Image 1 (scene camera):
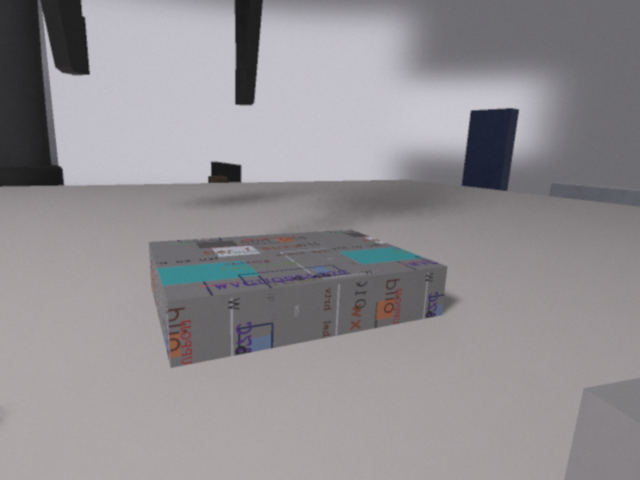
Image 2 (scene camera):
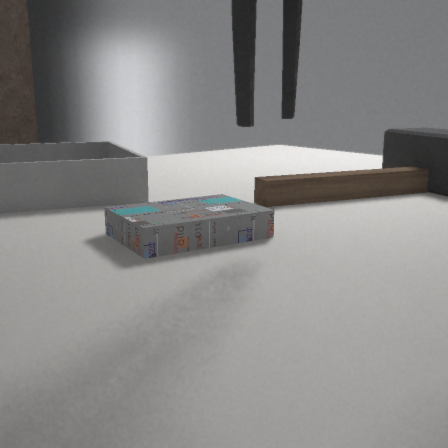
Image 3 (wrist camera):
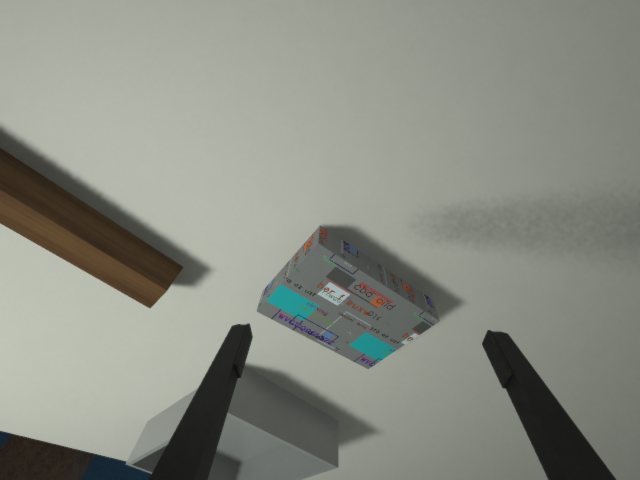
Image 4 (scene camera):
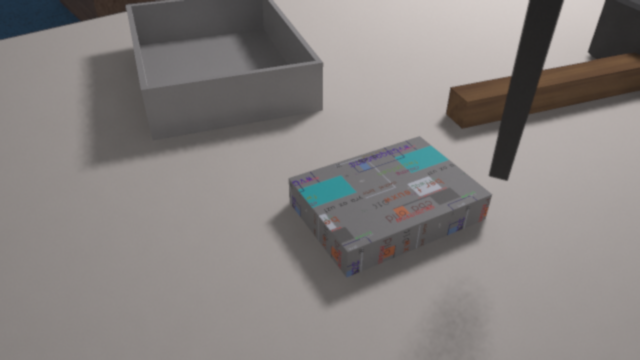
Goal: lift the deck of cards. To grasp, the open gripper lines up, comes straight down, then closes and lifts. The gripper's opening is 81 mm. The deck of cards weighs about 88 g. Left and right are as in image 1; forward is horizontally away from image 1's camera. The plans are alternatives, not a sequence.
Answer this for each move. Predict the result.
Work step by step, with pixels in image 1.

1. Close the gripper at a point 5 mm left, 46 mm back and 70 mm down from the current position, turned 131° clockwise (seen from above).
Open fingertips: (129, 265) and (116, 361)
Their height above the table: 5 mm
Way in: clear.
Between the pads: nothing. They close 4 mm to the side of it.
Answer: The fingers miss it, and close on air.

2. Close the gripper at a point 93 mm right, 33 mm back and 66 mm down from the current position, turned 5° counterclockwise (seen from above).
Open fingertips: (393, 331) and (427, 258)
Their height above the table: 10 mm
Way in: clear.
The fingers overlap it by 9 mm from their tips.
They meet a corner or a slope.
That's too steep for friction to hold.
Answer: It slips out as the fingers close.

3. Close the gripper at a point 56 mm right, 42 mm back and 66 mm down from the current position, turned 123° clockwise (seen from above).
Open fingertips: (262, 259) and (390, 340)
Their height above the table: 10 mm
Way in: a finger hits the deck of cards at (253, 241).
Answer: A finger hits the deck of cards on the way in.

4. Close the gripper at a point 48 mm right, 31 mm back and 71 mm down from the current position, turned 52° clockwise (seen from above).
Open fingertips: (172, 296) and (393, 289)
Their height above the table: 5 mm
Way in: a finger hits the deck of cards at (394, 252).
Answer: A finger hits the deck of cards on the way in.

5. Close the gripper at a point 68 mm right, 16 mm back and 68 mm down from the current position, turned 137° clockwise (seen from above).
Open fingertips: (313, 248) and (388, 313)
Their height above the table: 8 mm
Way in: clear.
The fingers overlap it by 10 mm from their tips.
Width at the pads: 66 mm
Once gripped, the pads press on it about 10° from head-on.
Weight: about 88 g
Center of mass: (289, 277), 23 mm horizontally from the middle of where it's gripped
The pads can hold that.
Answer: It's held firmly, and lifts cleanly.

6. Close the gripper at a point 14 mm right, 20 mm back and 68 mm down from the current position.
Open fingertips: (112, 306) and (263, 250)
Their height above the table: 8 mm
Way in: clear.
The fingers overlap it by 11 mm from their tips.
They meet a corner or a slope.
That's too steep for friction to hold.
Answer: It slips out as the fingers close.
